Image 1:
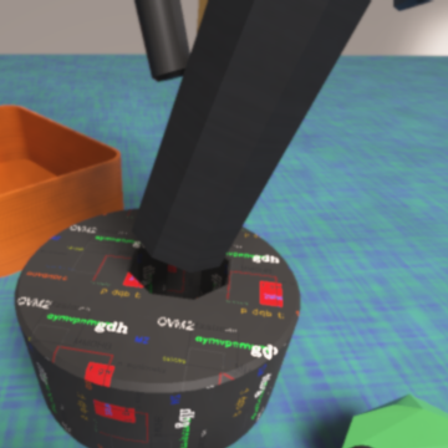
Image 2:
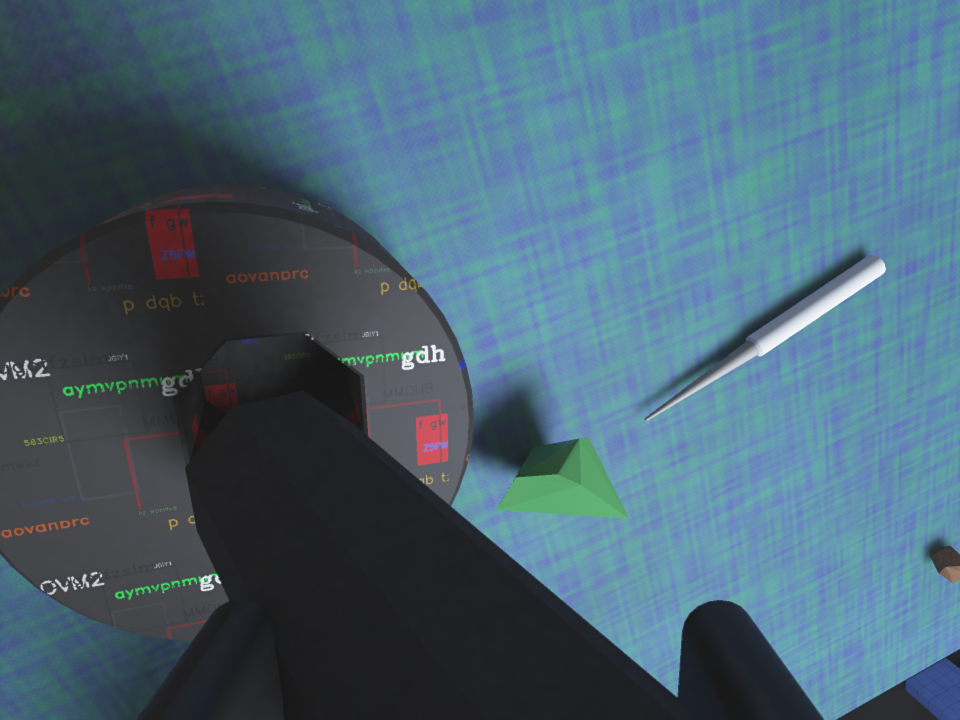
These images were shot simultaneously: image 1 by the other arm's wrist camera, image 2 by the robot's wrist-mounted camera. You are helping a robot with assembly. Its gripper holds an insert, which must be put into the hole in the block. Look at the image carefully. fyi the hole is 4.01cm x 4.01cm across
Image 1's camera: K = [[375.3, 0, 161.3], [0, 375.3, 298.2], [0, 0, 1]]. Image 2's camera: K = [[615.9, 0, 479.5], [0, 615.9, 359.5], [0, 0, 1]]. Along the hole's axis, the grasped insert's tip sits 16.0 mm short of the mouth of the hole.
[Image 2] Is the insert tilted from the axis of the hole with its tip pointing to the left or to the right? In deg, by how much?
18° left
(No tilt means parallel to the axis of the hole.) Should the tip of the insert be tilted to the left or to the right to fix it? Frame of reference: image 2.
The tip should be tilted to the right.
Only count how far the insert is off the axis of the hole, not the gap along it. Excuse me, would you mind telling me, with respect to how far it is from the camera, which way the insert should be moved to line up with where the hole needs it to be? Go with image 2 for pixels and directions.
Nearer the camera
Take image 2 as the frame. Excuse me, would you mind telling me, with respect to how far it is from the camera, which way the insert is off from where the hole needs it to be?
Too far from the camera
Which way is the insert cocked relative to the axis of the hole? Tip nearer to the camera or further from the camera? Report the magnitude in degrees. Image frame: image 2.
2° further
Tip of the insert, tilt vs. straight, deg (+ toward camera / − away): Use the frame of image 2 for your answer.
-2°
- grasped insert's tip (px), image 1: (179, 238)
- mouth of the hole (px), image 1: (180, 264)
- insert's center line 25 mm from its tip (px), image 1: (204, 180)
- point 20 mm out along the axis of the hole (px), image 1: (182, 222)
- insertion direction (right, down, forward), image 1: [-0.02, 0.75, 0.66]
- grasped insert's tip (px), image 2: (278, 473)
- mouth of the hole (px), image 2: (276, 419)
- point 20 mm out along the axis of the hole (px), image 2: (277, 460)
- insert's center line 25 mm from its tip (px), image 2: (322, 530)
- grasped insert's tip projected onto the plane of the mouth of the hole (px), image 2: (277, 440)
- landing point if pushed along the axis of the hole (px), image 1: (177, 271)
